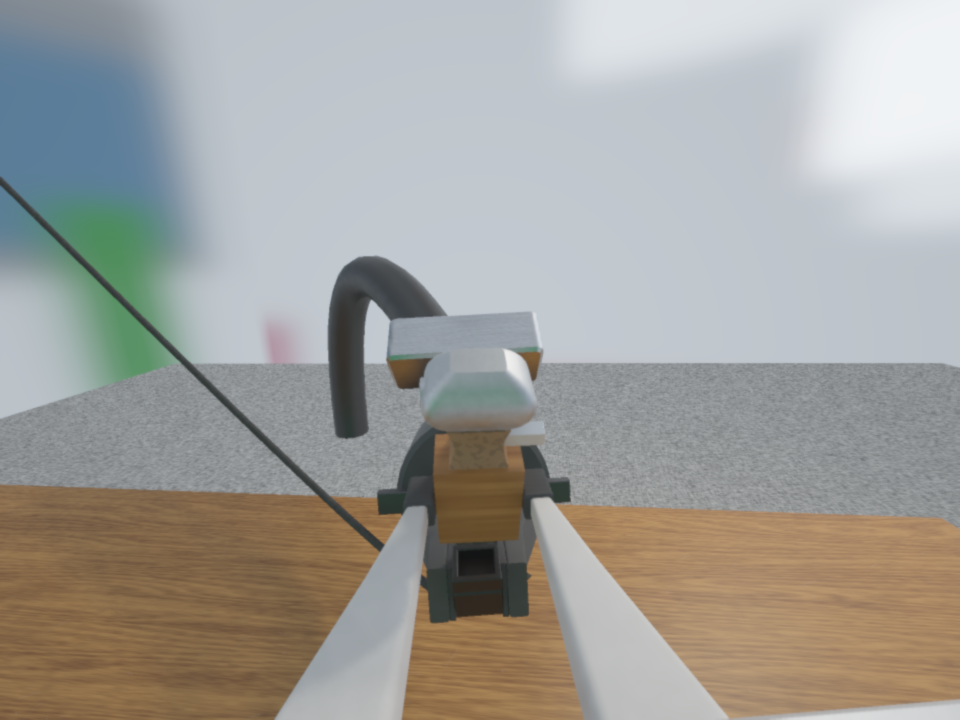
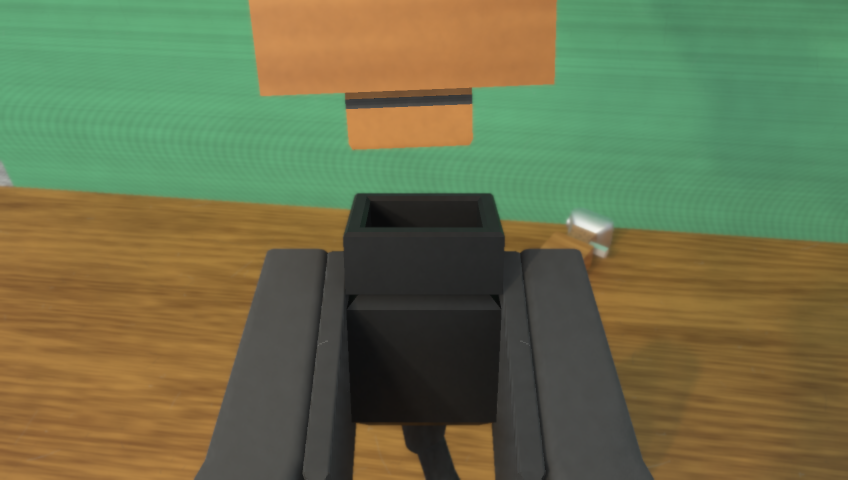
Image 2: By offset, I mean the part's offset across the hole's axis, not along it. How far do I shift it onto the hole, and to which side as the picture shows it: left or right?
1.2 mm to the right
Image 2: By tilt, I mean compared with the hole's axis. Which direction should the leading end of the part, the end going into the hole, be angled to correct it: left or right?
left
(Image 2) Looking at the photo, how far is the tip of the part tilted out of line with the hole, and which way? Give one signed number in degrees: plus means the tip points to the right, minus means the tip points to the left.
2°
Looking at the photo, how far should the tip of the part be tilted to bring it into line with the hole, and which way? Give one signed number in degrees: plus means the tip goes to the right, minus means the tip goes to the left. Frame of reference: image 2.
-2°
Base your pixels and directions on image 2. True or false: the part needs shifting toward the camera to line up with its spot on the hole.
False
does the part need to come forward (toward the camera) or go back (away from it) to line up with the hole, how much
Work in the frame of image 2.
back, 4.7 mm
